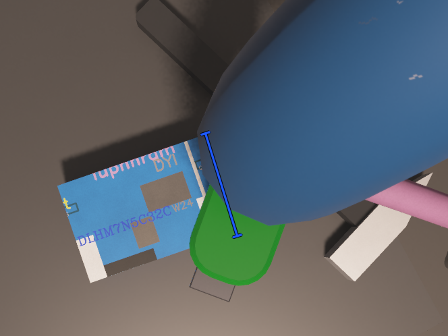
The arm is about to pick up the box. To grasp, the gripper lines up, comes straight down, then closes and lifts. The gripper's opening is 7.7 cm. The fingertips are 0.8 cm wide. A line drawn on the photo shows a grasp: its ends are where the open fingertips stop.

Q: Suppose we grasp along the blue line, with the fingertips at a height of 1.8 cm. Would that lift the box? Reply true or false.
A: true
